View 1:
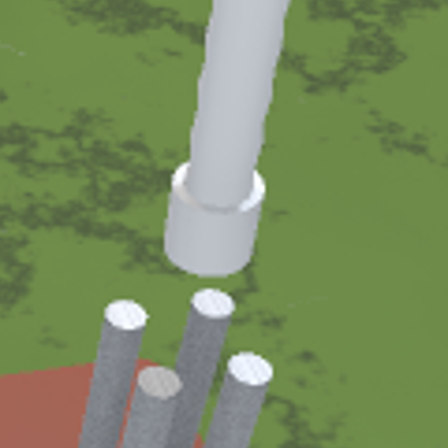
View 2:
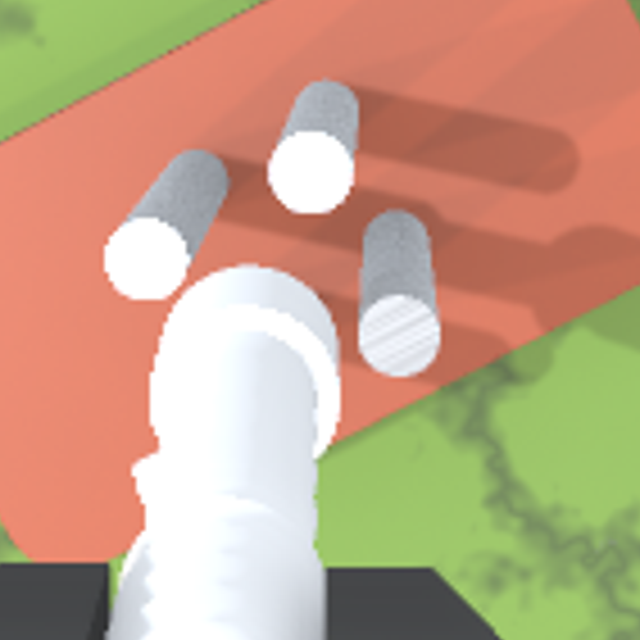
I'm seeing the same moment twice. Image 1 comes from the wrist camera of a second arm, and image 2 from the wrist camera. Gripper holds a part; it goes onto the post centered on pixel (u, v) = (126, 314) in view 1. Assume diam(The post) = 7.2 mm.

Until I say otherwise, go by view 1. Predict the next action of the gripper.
Tilt the part's tail end 3 deg right, pivoting on its leading end. Shift the part 10.5 mm left and 2.3 mm away from the camera. Then push it straight on.
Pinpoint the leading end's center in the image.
(207, 248)
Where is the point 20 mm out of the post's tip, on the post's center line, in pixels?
(144, 232)
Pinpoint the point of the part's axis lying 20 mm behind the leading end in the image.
(223, 154)
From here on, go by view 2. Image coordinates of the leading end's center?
(249, 351)
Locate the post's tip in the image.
(235, 421)
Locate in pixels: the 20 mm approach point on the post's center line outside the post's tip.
(220, 476)
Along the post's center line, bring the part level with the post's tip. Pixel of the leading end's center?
(263, 305)
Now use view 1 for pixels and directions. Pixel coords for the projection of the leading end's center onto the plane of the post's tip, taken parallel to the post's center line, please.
(183, 337)
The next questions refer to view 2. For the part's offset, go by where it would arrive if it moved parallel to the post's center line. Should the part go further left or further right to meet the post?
left
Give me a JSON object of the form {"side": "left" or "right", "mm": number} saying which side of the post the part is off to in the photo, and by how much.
{"side": "right", "mm": 2.5}
